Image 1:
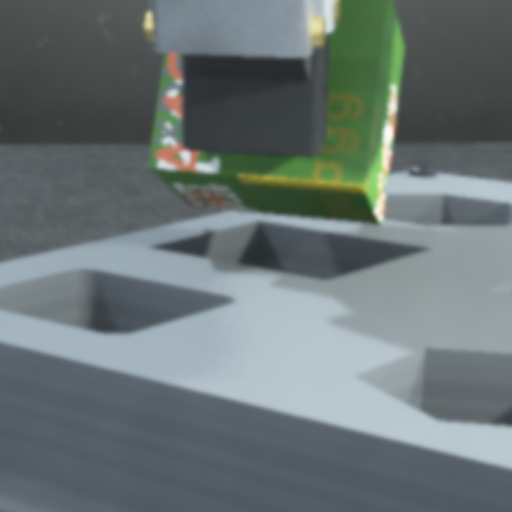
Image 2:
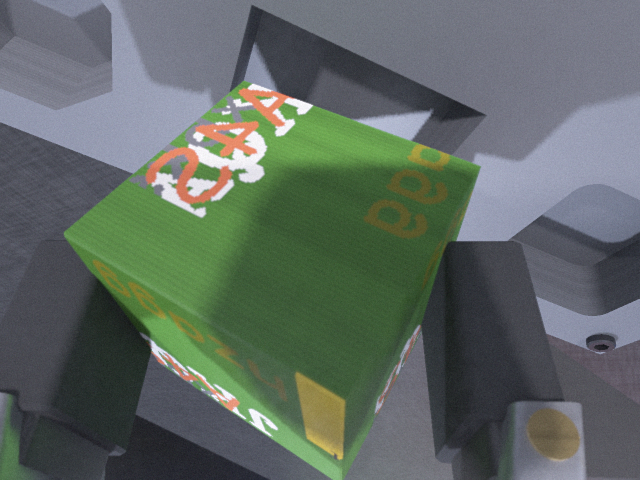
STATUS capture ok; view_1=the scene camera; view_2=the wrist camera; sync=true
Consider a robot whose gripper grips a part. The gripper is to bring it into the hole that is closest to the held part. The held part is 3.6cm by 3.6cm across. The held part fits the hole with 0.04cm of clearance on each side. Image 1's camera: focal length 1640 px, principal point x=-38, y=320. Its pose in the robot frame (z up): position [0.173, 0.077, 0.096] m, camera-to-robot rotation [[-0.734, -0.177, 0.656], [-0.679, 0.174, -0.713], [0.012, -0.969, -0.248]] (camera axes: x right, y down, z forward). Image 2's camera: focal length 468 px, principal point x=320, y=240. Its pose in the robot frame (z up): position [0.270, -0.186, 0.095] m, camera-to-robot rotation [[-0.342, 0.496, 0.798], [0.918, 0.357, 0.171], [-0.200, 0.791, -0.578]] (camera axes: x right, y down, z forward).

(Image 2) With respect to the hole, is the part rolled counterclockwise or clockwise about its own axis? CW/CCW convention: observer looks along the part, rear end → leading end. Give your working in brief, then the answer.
Across its leading end, its midline runs from x=260, y=168 to x=452, y=252
Matched to the hole, that would run from x=262, y=141 to x=436, y=273
So it's rolled about 23° counterclockwise
So: Counterclockwise
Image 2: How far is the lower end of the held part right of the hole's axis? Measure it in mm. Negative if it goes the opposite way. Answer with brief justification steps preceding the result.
Leading end at x=349, y=207, hole at x=328, y=148
Gap along the axis ≈ 9.7 mm
Pushed straight in, it lands at x=358, y=165
Its miss has a component of 33.4 px right
Scale that way ≈ 5.73 px/mm
Offset = 33.4 / 5.73 = 5.8 mm
So: 5.8
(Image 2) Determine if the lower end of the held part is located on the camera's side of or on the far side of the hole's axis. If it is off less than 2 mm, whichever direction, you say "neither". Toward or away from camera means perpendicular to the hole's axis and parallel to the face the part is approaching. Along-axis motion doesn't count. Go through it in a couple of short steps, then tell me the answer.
Image 2: leading end at x=349, y=207, hole at x=328, y=148
Image 1: leading end at x=269, y=197, hole at x=290, y=248
Let g be the gap along the axis, d the offset away from image 2's camera, and s the offset to the right in image 2
s ≈ 5.8 mm
In image 2 it looks 8.3 mm out along the axis: 0.69 g + 0.72 d - 0.04 s = 8.3
In image 1 it looks 8.6 mm out along the axis: 0.98 g + 0.06 d - 0.19 s = 8.6
Solving: g = 9.7 mm, d = 2.5 mm
So: Far side
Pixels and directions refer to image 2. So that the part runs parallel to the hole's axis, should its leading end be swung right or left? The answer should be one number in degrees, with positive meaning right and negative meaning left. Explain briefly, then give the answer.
Leading end at x=349, y=207
30 mm back along its center line: x=237, y=354
If it were straight, that would be at x=310, y=384
The difference has a component of 79.2 px left
At about 7.71 px/mm, that's 79.2 / 7.71 = 10.3 mm
Its rear end leans asin(10.3 / 30) = 20° that way, so its leading end points right
So: -20
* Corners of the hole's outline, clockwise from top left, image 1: x=146, y=247, x=259, y=220, x=432, y=248, x=326, y=280
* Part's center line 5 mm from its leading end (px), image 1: x=272, y=170
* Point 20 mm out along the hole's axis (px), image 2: x=302, y=239
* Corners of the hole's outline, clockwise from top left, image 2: x=251, y=4, x=487, y=115, x=377, y=239, x=209, y=172
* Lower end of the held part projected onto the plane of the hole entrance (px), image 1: x=266, y=252
